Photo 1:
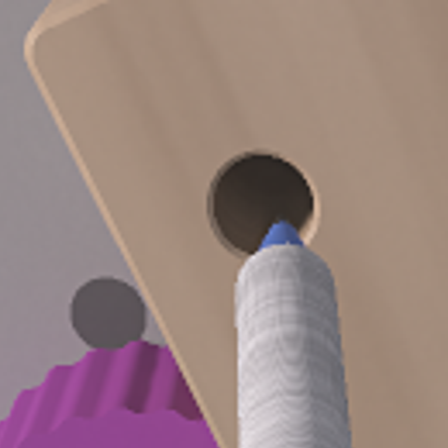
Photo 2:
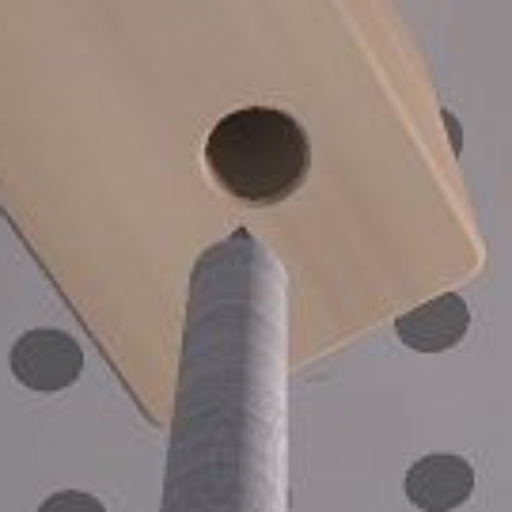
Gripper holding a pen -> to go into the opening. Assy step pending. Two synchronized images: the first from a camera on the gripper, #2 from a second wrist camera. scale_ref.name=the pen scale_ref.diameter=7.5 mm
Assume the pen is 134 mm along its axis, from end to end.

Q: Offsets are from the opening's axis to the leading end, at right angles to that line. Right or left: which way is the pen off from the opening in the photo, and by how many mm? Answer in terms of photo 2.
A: Left, 1.9 mm

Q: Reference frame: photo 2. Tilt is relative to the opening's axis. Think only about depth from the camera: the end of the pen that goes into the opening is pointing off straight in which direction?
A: Away from the camera

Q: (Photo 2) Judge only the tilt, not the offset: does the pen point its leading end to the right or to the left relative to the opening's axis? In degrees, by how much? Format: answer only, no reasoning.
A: right, 3°

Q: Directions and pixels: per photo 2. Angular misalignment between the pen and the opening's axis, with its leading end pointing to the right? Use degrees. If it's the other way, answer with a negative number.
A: 3

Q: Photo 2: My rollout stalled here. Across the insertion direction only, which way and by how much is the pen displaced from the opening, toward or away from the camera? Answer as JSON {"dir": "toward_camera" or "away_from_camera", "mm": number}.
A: {"dir": "away_from_camera", "mm": 1.8}

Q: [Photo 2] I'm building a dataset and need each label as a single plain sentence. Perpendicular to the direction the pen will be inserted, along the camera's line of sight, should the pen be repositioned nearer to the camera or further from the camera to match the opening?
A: It should be repositioned nearer to the camera.

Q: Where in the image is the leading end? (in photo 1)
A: (281, 219)

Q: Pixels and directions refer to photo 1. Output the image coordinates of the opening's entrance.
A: (263, 208)

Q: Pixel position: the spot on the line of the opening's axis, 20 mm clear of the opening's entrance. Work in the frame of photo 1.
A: (252, 279)

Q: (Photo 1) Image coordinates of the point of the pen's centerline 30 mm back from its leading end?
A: (292, 401)

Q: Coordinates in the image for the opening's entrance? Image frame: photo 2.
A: (255, 156)

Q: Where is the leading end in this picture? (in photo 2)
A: (241, 230)

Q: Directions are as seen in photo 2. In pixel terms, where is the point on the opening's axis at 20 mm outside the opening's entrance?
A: (269, 263)

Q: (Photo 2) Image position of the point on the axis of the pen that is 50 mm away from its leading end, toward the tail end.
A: (224, 492)

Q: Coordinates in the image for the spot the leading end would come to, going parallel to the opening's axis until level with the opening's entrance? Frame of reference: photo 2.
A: (235, 178)

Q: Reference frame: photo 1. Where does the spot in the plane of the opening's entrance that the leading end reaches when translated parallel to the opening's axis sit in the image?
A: (285, 186)
